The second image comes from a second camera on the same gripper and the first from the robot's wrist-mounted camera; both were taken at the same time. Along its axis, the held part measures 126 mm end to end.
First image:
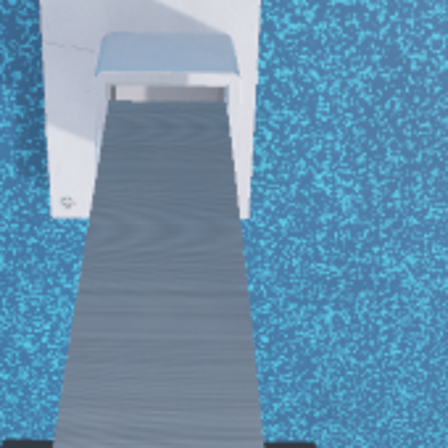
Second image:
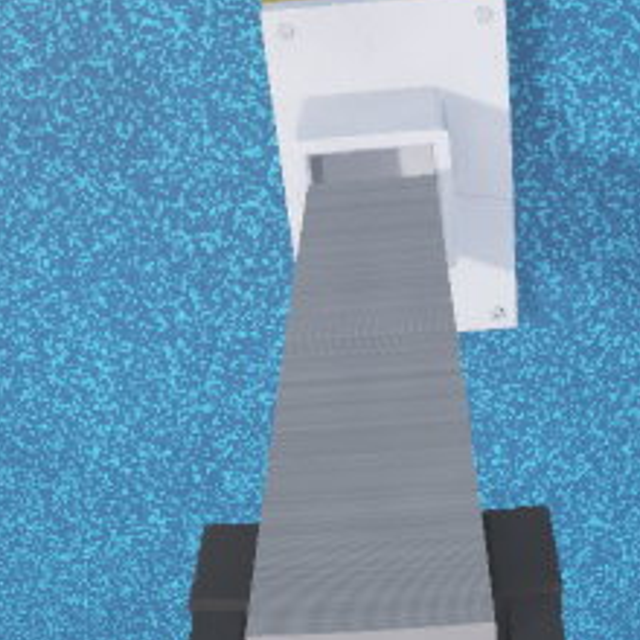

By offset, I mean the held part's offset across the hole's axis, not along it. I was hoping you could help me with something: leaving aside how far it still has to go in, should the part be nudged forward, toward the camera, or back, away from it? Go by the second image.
forward
